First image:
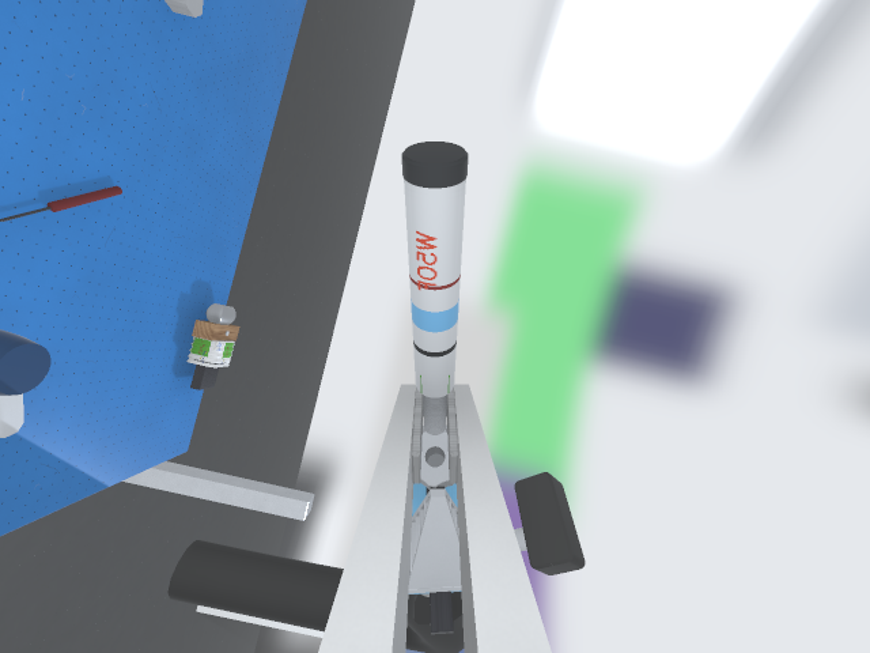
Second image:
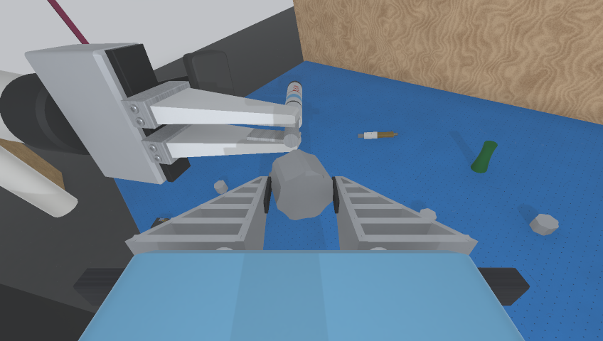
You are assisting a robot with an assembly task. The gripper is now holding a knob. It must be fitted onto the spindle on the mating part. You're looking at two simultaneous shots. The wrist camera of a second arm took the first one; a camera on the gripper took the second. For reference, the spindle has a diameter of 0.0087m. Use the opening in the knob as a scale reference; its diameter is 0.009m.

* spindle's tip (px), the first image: (434, 425)
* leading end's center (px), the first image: (435, 456)
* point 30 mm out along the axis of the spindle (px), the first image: (434, 462)
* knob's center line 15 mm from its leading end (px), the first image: (436, 463)
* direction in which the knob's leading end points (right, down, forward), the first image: [-0.04, -0.50, -0.86]
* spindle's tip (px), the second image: (291, 141)
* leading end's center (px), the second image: (295, 173)
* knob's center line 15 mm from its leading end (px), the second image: (304, 192)
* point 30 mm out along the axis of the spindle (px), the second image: (288, 172)
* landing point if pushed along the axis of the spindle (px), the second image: (296, 140)
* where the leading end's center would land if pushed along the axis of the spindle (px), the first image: (435, 418)

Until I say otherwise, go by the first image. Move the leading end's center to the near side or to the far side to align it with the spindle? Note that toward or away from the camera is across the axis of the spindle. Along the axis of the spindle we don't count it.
near side

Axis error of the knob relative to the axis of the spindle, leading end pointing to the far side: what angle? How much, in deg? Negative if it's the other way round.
-15.9

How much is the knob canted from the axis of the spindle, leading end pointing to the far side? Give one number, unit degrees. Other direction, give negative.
-15.9

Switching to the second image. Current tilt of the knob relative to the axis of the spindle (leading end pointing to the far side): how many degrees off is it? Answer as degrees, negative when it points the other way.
+4.3

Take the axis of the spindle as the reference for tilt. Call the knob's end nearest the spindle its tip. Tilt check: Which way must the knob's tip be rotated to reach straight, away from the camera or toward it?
The tip must be rotated 4.3° toward the camera.
